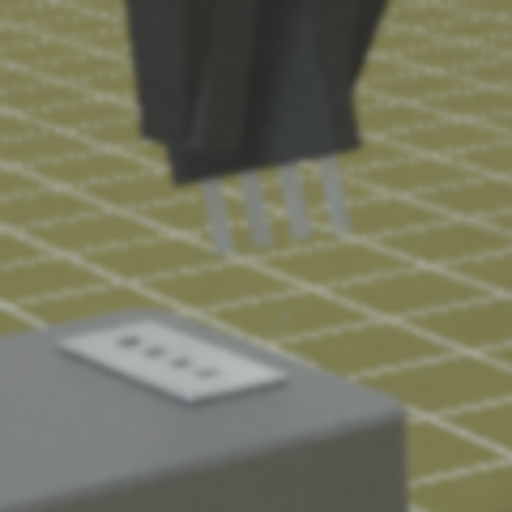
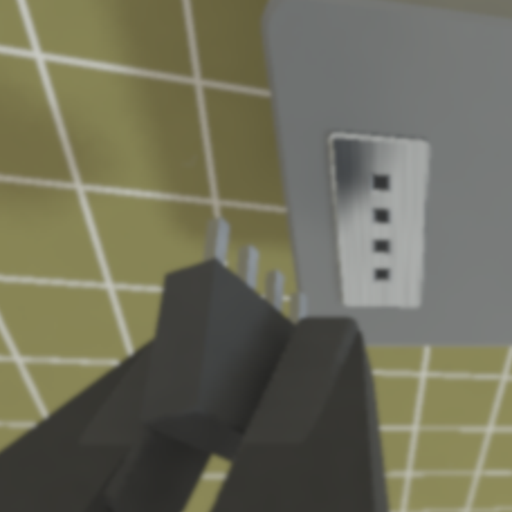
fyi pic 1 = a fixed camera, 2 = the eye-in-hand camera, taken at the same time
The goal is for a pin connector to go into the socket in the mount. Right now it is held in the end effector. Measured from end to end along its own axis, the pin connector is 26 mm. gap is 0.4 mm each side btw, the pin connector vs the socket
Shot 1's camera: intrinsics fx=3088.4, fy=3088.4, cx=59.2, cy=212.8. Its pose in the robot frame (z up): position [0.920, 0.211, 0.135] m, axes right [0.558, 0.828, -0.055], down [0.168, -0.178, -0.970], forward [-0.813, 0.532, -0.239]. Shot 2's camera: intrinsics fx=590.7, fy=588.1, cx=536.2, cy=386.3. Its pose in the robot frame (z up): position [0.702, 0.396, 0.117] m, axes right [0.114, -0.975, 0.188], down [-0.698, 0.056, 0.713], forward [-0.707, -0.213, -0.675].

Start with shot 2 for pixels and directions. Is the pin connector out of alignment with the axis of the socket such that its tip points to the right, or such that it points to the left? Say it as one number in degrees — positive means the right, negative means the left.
-3
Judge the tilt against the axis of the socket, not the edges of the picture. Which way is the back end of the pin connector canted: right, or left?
It's canted right.
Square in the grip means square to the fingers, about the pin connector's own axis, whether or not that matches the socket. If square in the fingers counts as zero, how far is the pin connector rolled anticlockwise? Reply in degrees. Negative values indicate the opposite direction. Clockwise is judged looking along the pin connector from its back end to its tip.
+15
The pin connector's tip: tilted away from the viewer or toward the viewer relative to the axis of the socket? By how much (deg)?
15 degrees toward
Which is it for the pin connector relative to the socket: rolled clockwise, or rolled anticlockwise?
Anticlockwise
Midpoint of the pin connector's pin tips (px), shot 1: [282, 242]
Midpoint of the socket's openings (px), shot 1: [169, 357]
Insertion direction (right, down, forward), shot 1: [0.05, 0.97, 0.24]
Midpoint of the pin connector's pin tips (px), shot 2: [262, 262]
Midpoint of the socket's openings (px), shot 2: [381, 232]
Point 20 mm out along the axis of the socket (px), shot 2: [383, 319]
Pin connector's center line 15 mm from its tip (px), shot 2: [254, 363]
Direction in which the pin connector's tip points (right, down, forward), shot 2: [-0.15, -0.87, 0.46]
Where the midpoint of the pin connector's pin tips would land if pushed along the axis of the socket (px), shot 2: [271, 218]
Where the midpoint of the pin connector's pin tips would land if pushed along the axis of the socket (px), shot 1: [286, 334]
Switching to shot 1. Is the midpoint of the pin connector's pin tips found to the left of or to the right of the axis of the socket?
Right
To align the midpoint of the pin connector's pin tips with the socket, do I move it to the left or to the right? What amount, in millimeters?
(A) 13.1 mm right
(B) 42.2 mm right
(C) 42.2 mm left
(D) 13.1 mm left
D
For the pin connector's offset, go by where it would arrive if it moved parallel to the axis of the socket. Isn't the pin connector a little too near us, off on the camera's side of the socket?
No
